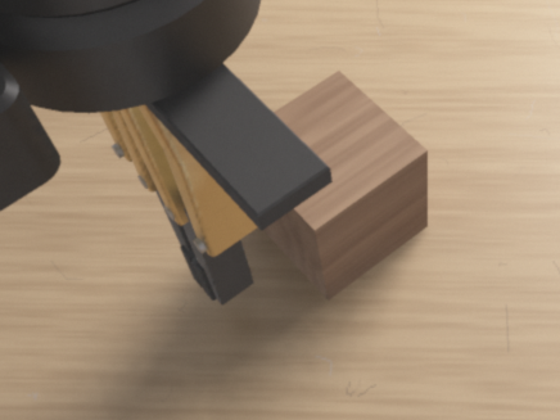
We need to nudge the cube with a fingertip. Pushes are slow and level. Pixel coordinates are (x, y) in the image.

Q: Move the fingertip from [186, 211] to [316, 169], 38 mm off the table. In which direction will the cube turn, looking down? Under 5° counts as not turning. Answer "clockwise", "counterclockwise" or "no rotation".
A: no rotation
